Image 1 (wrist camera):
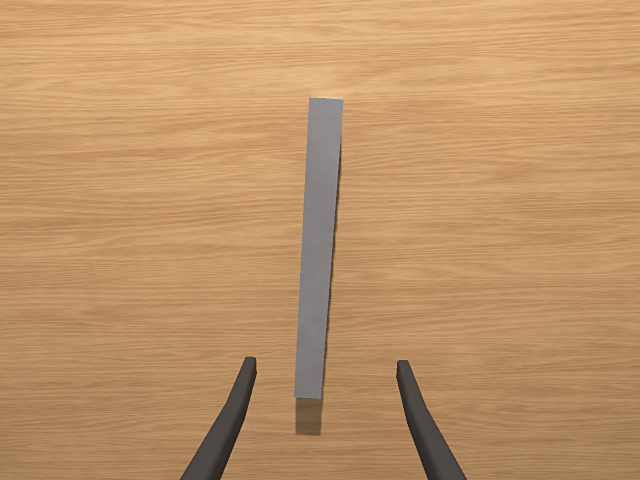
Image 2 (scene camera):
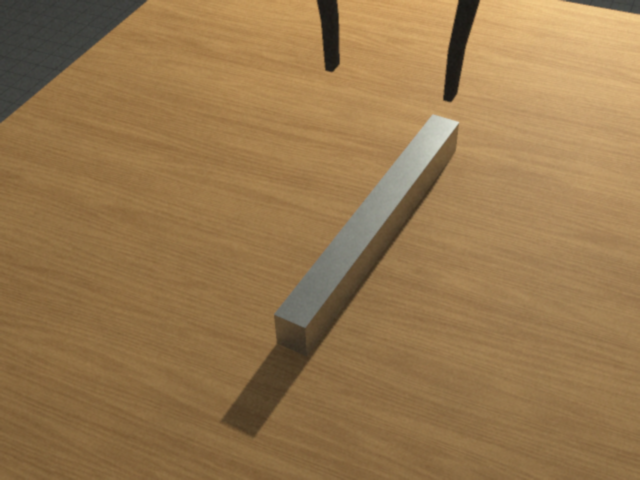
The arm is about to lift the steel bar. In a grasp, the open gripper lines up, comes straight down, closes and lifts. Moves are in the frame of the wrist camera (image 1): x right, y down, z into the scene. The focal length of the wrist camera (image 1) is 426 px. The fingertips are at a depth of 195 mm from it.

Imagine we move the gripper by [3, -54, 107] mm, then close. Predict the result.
It's held firmly, and lifts cleanly.

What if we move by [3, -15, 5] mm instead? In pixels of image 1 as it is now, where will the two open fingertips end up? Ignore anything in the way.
[265, 332] and [401, 335]

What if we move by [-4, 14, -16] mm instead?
[240, 411] and [392, 414]

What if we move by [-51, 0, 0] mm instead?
[144, 365] and [283, 368]

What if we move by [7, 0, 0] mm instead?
[272, 366] and [412, 369]

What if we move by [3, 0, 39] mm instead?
[272, 345] and [389, 347]

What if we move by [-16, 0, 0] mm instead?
[220, 366] and [360, 369]

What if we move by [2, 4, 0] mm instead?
[260, 375] and [400, 378]

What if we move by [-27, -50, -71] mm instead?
[126, 268] and [345, 272]
